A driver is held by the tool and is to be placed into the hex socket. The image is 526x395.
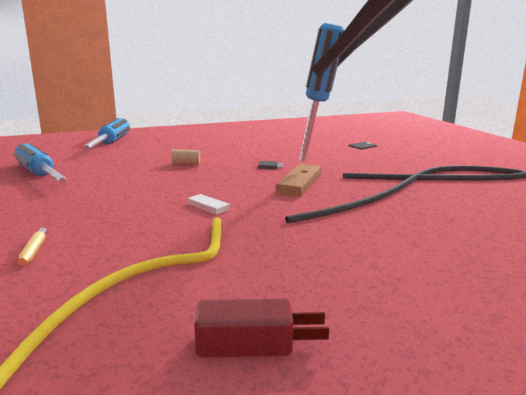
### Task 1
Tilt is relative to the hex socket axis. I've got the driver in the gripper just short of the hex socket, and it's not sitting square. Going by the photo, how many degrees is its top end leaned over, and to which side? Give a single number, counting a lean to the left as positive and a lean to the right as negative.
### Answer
-10.6°
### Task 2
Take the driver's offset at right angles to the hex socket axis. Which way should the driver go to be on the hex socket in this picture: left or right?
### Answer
right
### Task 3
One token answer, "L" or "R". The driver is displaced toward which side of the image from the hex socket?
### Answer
L
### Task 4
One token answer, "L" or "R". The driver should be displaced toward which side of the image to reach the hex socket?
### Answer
R
